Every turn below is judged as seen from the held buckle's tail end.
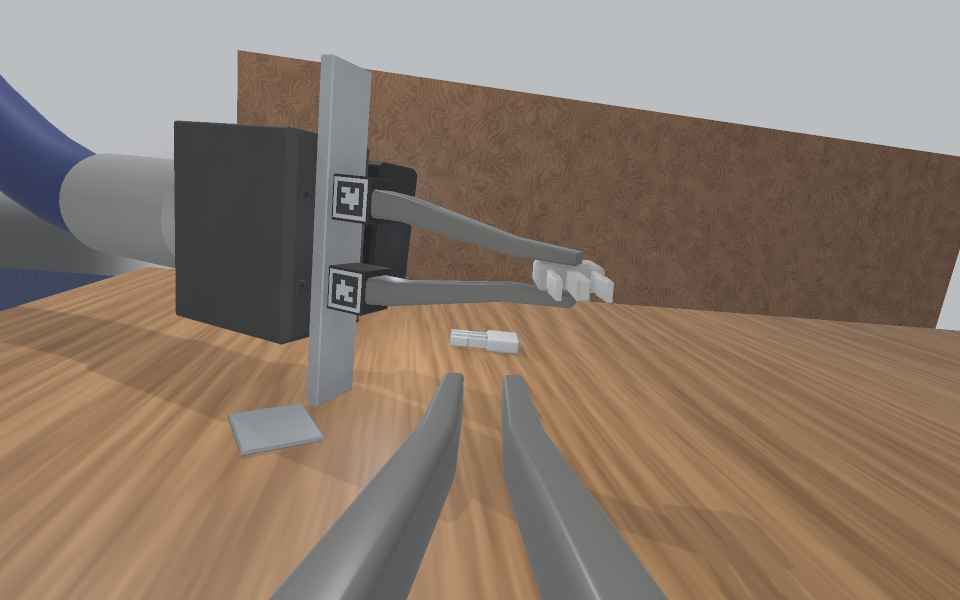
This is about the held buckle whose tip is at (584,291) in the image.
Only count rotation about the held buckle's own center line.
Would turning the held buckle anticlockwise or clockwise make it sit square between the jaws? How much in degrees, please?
4.3° anticlockwise
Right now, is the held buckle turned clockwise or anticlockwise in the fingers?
Clockwise
